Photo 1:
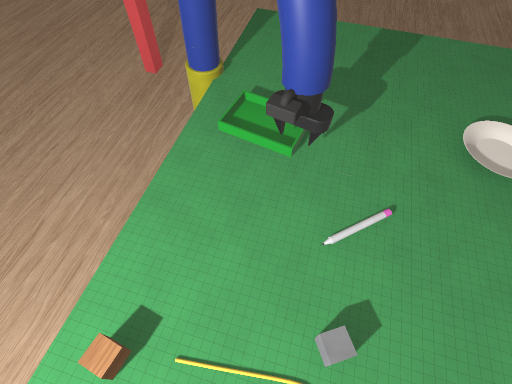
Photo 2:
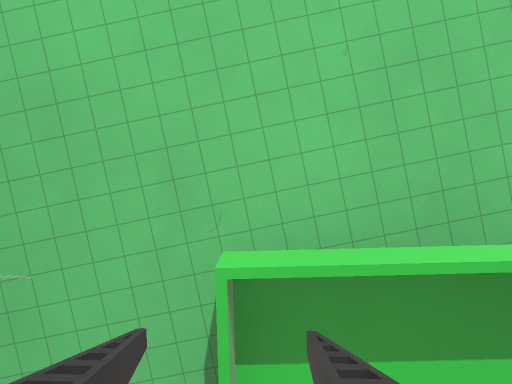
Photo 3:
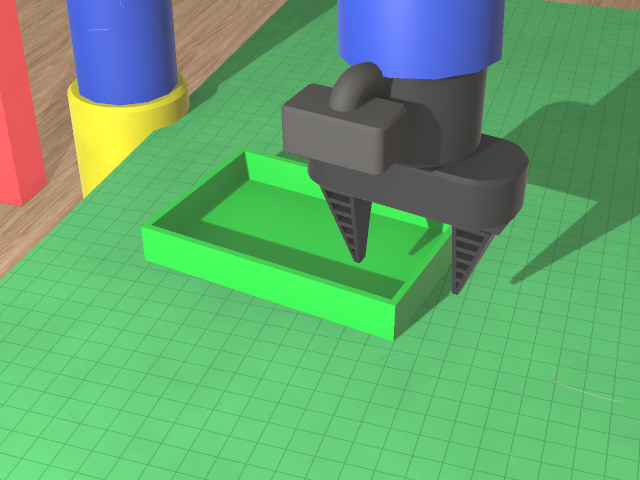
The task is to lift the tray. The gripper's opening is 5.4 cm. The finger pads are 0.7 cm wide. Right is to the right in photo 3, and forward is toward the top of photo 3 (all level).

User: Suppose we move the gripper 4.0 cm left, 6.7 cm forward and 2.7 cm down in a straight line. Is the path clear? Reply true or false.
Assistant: false
